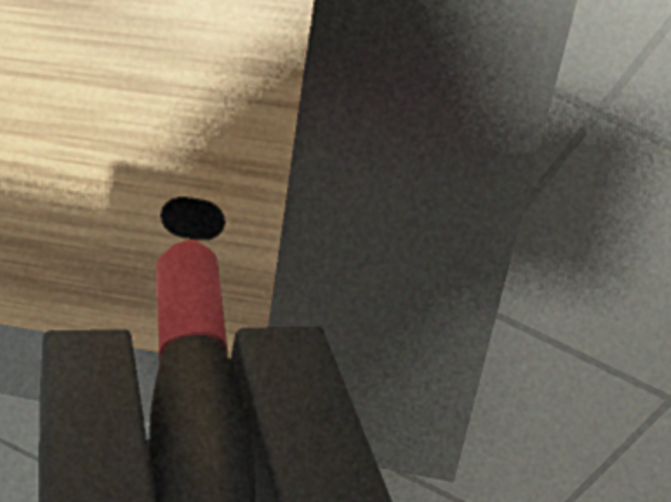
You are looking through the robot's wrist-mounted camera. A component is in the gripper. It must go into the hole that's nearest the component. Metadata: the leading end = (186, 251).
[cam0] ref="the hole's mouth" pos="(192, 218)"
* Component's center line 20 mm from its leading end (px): (193, 356)
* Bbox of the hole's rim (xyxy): [160, 196, 225, 240]
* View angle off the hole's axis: 33°
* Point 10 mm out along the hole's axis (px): (180, 266)
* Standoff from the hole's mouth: 3.4 mm
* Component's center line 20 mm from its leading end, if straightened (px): (158, 359)
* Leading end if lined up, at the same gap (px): (188, 234)
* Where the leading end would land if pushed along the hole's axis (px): (190, 235)
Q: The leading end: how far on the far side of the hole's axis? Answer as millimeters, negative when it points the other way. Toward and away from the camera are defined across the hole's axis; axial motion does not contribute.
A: 2.4
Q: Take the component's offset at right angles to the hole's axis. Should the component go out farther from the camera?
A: No
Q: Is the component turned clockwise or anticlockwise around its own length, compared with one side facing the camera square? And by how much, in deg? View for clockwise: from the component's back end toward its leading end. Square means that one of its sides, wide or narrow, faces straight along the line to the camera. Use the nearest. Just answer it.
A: 14° anticlockwise
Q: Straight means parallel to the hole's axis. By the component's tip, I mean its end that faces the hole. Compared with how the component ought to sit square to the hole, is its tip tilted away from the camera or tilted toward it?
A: Away from the camera
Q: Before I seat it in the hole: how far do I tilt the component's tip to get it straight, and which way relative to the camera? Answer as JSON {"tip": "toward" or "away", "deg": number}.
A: {"tip": "toward", "deg": 4}
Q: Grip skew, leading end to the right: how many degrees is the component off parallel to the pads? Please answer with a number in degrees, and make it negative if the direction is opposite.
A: 8
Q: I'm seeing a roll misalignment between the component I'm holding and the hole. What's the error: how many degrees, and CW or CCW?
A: 22° CCW
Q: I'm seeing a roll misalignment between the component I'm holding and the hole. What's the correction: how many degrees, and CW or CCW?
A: 22° CW
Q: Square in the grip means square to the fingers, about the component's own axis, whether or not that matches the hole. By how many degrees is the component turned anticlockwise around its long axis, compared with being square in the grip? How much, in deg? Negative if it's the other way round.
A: 21
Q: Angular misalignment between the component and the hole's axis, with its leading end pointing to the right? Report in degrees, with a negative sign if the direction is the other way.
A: -10
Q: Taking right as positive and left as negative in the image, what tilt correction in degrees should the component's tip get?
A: 10°
